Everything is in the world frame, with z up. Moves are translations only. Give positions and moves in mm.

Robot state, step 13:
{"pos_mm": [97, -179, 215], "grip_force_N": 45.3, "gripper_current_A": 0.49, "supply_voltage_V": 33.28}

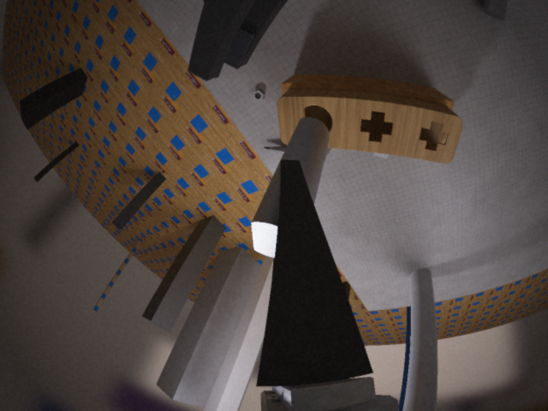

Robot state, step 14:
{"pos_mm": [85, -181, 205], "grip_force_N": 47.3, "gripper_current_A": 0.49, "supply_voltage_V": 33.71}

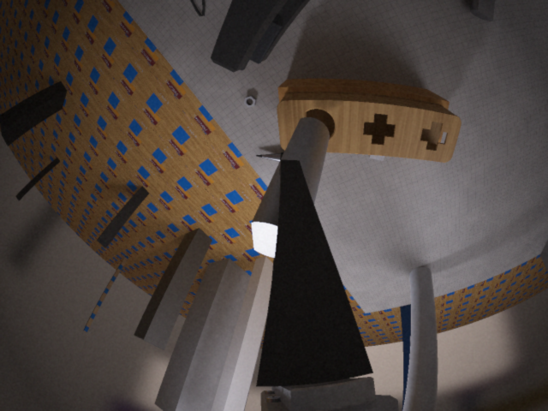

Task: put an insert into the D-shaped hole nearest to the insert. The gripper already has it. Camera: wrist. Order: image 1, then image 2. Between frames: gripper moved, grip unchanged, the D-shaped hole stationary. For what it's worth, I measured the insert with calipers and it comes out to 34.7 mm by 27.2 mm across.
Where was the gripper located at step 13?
[97, -179, 215]
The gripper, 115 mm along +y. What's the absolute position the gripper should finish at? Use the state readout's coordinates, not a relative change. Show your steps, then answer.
Now at [85, -181, 205]
Move by [0, 115, 0]
x: 85 + 0 = 85
y: -181 + 115 = -66
z: 205 + 0 = 205
Final answer: [85, -66, 205]
